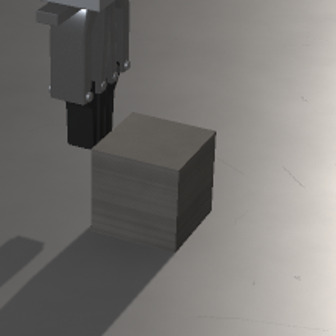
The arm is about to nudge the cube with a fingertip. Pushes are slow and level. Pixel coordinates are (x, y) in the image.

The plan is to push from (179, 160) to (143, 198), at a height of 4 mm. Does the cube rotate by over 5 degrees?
Yes.
